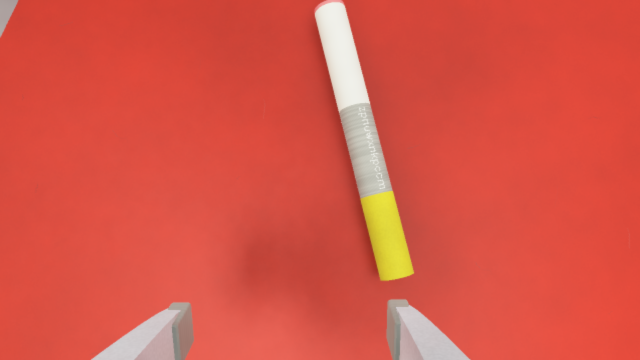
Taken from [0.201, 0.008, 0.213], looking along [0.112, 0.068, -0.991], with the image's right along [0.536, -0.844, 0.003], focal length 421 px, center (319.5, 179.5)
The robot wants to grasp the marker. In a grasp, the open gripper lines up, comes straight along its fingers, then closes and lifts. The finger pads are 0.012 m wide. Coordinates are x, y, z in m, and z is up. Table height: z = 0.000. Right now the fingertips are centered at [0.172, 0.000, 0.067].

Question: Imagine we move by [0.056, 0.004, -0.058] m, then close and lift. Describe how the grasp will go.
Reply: It's held firmly, and lifts cleanly.
